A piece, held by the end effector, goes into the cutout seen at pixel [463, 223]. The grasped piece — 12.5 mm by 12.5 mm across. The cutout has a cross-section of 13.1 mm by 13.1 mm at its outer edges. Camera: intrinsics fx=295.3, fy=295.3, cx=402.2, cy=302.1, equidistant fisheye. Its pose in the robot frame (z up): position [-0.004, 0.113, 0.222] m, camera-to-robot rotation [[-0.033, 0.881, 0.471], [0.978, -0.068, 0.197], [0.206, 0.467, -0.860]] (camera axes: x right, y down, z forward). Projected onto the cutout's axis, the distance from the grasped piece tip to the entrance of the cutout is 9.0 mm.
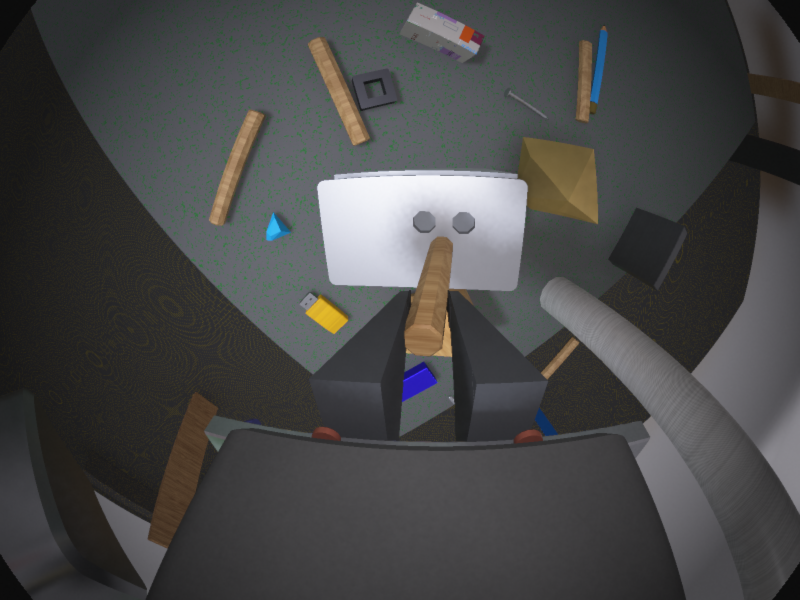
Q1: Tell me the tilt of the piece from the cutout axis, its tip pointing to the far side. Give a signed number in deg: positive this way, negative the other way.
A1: -2
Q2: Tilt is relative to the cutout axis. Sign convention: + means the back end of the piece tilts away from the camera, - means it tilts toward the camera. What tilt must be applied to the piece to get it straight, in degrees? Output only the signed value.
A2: -2
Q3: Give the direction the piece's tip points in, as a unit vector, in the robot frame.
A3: [-0.06, 0.38, -0.92]
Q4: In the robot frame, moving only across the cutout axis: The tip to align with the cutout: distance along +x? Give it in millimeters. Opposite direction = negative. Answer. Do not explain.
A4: -12.8
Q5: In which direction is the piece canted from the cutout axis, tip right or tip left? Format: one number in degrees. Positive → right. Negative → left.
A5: +2
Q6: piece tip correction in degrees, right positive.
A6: -2
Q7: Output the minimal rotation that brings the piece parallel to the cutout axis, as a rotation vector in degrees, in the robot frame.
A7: [-2, -2, -1]
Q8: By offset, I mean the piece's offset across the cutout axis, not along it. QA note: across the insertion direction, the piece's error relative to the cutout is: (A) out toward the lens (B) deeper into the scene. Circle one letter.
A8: B
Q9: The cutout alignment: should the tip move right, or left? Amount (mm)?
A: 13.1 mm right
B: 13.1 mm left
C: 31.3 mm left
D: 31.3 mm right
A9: A
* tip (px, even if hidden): (441, 246)
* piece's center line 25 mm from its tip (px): (438, 264)
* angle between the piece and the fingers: 7 deg
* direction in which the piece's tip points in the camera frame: [0.19, -0.51, 0.84]
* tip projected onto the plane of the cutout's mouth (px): (442, 242)
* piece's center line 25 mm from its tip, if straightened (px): (440, 262)
